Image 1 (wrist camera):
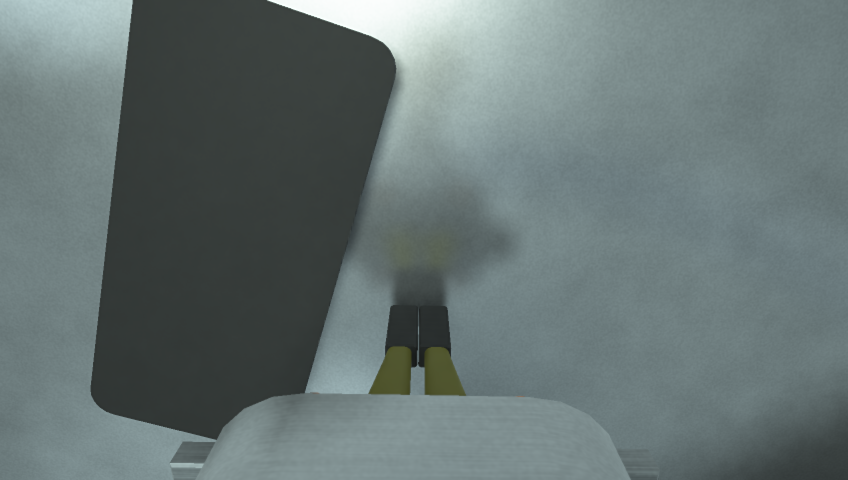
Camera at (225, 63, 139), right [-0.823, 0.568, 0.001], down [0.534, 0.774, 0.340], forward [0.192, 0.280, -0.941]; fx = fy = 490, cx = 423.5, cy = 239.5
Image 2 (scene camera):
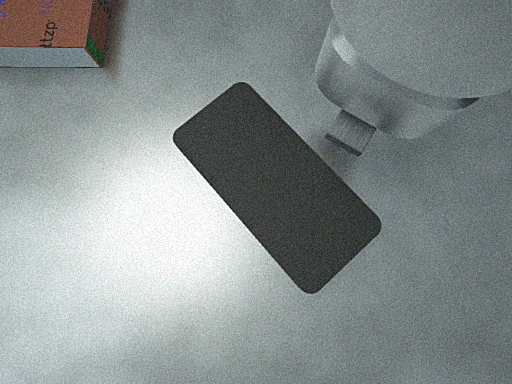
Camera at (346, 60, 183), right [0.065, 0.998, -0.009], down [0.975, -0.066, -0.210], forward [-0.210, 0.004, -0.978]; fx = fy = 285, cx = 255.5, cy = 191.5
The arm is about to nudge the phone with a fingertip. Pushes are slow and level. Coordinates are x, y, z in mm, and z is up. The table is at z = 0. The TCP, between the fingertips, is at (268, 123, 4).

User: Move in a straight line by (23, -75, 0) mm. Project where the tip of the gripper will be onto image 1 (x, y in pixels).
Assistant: (196, 160)

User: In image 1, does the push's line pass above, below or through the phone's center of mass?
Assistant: Above it

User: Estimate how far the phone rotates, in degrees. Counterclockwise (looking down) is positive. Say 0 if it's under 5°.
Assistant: 36

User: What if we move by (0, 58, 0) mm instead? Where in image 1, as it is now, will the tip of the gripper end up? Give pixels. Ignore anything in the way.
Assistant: (515, 439)

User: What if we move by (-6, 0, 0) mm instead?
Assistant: (434, 305)

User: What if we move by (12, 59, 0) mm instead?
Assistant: (485, 456)

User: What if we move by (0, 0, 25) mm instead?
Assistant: (417, 362)
